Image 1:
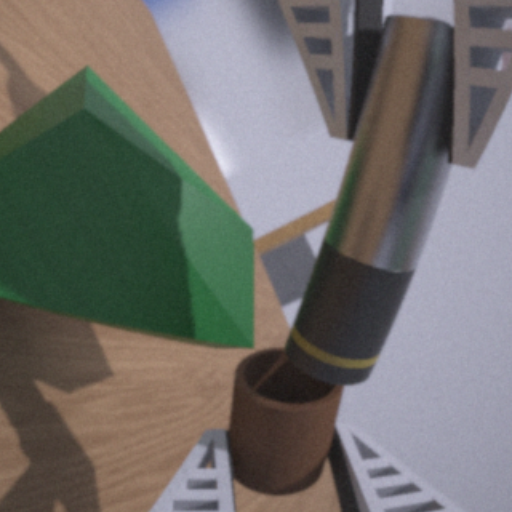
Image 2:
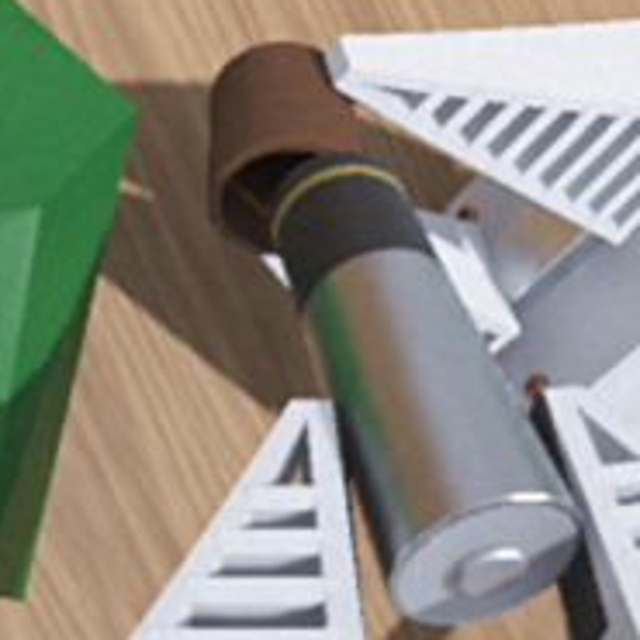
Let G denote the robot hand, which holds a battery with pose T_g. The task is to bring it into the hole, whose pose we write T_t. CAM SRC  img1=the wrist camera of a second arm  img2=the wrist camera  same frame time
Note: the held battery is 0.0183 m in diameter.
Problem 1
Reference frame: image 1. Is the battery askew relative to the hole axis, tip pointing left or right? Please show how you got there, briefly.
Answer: Tip at (327, 359)
50 mm back along its center line: (414, 112)
If it were straight, that would be at (362, 103)
The difference has a component of 54.2 px right
At about 5.7 px/mm, that's 54.2 / 5.7 = 9.5 mm
Its tail end leans asin(9.5 / 50) = 11° that way, so its tip points left
Final answer: Left
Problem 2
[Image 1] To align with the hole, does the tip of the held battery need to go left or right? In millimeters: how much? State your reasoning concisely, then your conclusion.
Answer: Tip at (327, 359), hole at (290, 375)
Gap along the axis ≈ 5.6 mm
Pushed straight in, it lands at (323, 381)
Its miss has a component of 33.8 px right
Scale that way ≈ 4.89 px/mm
Offset = 33.8 / 4.89 = 6.9 mm
Final answer: 6.9 mm left
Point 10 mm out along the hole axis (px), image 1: (296, 334)
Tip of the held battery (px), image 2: (335, 207)
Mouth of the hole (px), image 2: (288, 202)
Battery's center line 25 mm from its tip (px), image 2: (381, 315)
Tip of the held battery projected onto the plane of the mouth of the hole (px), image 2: (332, 181)
